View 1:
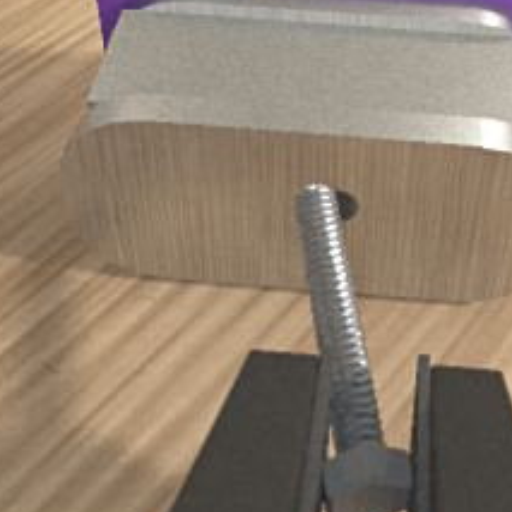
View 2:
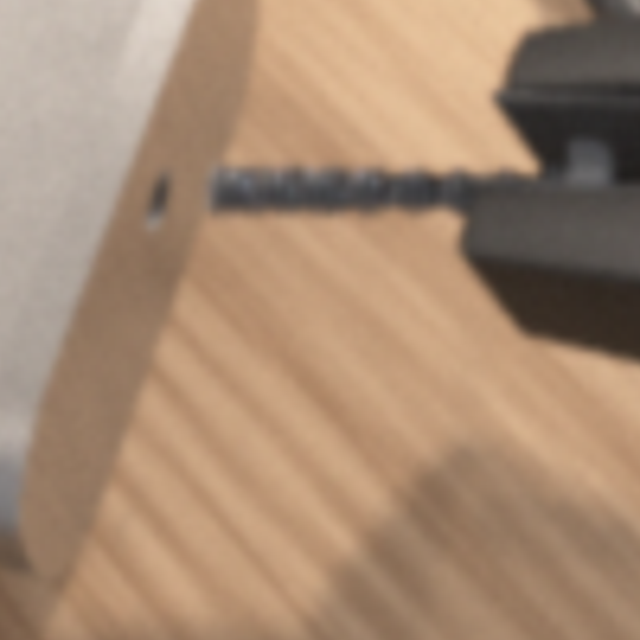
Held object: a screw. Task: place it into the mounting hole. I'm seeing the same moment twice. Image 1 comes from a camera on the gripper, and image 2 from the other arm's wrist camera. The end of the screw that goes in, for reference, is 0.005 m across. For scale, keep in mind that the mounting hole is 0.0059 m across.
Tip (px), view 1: (314, 197)
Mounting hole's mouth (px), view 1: (335, 206)
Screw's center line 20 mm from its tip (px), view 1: (341, 344)
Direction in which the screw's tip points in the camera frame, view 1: [-0.16, -0.64, 0.75]
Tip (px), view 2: (212, 190)
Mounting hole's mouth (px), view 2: (159, 199)
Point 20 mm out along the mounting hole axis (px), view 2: (354, 246)
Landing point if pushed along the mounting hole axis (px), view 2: (137, 172)
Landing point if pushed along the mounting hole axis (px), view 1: (320, 151)
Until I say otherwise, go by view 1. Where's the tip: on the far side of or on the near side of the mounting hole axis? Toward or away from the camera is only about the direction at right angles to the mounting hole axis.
Near side
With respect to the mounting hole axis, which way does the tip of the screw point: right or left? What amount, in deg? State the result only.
14 degrees left
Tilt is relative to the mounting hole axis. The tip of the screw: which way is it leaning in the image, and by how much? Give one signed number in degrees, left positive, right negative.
14°
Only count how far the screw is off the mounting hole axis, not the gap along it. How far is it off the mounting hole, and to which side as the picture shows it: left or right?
2.6 mm to the left
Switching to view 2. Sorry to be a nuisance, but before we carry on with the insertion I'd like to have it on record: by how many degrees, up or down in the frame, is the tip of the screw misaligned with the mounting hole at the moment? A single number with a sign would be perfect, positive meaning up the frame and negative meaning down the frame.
-13°
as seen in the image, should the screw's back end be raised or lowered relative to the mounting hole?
it should be lowered.
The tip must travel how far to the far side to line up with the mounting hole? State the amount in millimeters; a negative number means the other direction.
9.5
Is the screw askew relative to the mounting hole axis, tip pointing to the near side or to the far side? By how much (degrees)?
6 degrees to the near side
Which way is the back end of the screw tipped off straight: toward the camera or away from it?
The back end is tipped away from the camera.
